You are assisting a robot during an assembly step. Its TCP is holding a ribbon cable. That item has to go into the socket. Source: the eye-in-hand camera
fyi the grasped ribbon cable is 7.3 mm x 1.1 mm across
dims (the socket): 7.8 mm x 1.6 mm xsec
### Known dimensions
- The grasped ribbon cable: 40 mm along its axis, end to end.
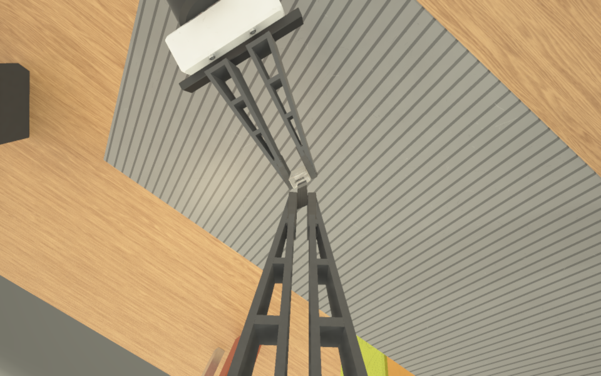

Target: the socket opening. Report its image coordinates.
(299, 180)
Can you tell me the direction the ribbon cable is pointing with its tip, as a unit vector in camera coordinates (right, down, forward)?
[0.01, -0.39, 0.92]
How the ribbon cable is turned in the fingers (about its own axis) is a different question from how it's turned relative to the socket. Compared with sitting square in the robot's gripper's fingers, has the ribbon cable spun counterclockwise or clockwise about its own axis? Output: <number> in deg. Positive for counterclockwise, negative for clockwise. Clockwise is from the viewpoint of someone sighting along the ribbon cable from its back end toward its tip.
28
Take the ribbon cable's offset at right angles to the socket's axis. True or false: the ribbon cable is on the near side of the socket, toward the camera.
False
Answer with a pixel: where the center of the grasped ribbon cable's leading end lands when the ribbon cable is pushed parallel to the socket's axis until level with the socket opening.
(302, 182)
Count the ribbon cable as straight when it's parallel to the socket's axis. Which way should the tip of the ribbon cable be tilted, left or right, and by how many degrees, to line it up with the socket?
Right, 2 degrees
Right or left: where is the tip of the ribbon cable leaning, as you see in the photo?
left
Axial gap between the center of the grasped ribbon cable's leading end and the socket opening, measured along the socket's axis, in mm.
0.2 mm
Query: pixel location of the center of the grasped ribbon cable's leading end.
(302, 182)
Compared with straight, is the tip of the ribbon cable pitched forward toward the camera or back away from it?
The tip is pitched forward toward the camera.
